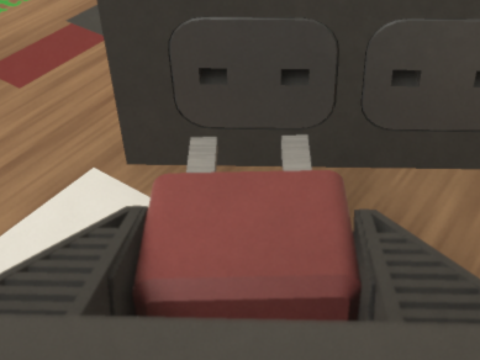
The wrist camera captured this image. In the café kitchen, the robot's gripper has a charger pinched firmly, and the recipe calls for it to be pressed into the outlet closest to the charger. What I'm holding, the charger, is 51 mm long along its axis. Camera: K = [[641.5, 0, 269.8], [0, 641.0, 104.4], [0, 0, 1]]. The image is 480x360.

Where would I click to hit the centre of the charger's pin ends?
x=249, y=141
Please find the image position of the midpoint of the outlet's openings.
x=254, y=76
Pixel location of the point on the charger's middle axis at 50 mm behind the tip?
x=248, y=313
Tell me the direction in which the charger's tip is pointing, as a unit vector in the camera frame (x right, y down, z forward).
[-0.02, -0.58, 0.82]
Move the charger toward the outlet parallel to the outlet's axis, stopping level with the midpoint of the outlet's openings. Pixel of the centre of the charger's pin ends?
x=253, y=90
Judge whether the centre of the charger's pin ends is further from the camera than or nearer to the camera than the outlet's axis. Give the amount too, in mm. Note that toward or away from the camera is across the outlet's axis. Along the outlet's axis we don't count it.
further, 4.4 mm
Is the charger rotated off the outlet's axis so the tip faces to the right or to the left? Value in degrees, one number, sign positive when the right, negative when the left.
-2.9
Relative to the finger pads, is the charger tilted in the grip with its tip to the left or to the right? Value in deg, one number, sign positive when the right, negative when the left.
-3.0
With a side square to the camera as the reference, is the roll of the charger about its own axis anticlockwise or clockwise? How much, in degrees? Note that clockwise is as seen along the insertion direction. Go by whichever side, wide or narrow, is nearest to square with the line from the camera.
anticlockwise, 1.8 deg
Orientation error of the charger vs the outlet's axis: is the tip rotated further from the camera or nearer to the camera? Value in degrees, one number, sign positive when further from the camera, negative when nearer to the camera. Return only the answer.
0.7
